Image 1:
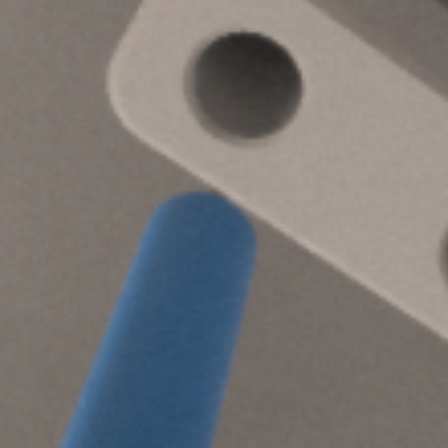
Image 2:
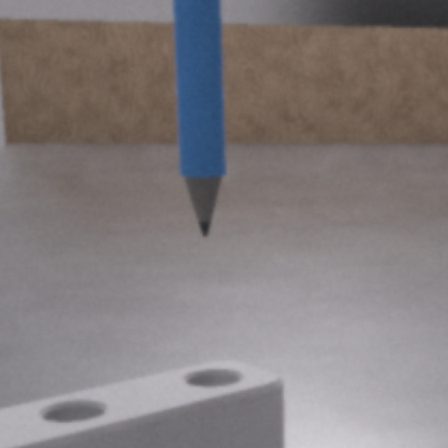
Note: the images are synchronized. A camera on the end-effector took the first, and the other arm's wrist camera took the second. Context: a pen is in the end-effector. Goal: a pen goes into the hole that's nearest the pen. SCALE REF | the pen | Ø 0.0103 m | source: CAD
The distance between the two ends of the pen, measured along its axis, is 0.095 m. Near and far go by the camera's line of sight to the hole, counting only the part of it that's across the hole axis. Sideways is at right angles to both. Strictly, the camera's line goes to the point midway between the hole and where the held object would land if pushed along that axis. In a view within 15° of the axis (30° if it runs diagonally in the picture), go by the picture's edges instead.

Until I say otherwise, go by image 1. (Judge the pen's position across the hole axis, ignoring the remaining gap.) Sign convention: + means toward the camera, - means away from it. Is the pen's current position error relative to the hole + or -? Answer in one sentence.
The error is -.
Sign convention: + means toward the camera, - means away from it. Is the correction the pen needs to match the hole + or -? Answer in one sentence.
The correction is +.
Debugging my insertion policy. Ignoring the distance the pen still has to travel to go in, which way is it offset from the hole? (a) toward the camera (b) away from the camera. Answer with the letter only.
b
